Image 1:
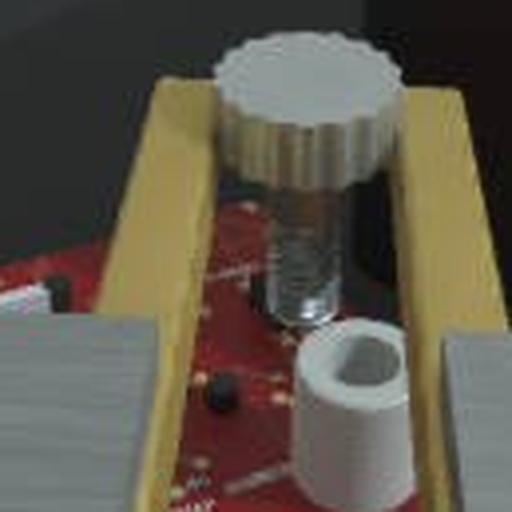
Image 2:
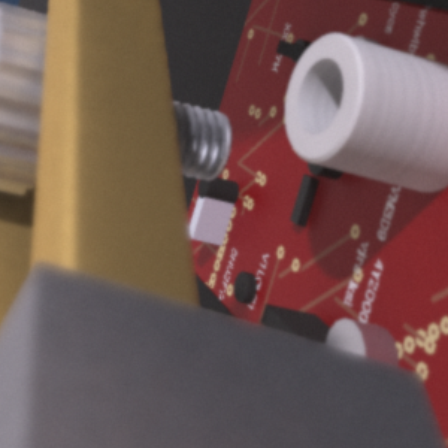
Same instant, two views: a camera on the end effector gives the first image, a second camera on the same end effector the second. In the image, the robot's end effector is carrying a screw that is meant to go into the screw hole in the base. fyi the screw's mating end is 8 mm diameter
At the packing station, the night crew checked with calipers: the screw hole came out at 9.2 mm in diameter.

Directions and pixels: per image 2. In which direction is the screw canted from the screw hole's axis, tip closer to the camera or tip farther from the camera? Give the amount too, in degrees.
0 degrees

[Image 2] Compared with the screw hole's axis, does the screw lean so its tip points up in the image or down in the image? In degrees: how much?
Up, 1 degree
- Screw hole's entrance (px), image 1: [361, 360]
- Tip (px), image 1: [303, 306]
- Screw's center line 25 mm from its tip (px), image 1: [306, 110]
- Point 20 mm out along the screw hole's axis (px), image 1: [370, 217]
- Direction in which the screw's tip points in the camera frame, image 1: [-0.01, 0.90, 0.43]
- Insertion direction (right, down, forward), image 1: [-0.02, 0.91, 0.42]
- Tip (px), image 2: [216, 146]
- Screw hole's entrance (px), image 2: [319, 96]
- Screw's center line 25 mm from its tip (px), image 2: [8, 97]
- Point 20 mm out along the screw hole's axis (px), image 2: [168, 53]
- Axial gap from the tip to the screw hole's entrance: 11.6 mm
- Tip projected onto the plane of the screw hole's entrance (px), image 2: [303, 169]
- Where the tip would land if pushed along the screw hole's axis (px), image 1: [300, 389]

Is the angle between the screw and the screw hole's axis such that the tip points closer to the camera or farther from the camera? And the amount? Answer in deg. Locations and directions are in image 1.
Farther, 1 degree
